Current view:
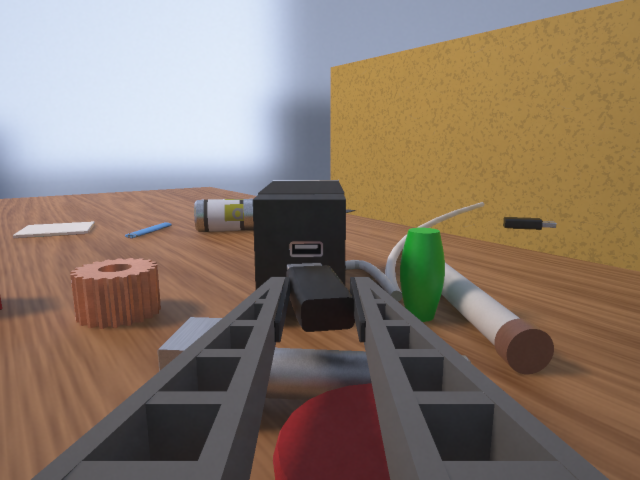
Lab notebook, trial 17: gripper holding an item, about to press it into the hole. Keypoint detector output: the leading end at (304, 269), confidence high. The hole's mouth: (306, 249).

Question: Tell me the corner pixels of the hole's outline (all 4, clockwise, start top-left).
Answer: (291, 243), (320, 243), (320, 254), (291, 254)
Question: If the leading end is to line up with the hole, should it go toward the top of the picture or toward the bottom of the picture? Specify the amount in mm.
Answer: Up, 0.1 mm
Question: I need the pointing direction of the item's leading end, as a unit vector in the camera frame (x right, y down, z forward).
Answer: [-0.18, -0.20, 0.96]
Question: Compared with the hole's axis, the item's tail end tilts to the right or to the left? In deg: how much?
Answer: Right, 10.3°
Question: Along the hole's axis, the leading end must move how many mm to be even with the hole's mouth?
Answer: Hard to tell when looking along the axis: roughly 21 to 41 mm. A look from the side would settle it.
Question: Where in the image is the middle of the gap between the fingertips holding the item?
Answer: (320, 285)
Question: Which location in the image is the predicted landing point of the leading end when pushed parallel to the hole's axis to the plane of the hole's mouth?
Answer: (306, 249)
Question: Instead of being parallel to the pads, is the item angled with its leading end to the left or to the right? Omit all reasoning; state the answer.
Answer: Left
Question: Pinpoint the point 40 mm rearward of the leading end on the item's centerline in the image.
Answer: (325, 309)
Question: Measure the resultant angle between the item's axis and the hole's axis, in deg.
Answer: 10.3°
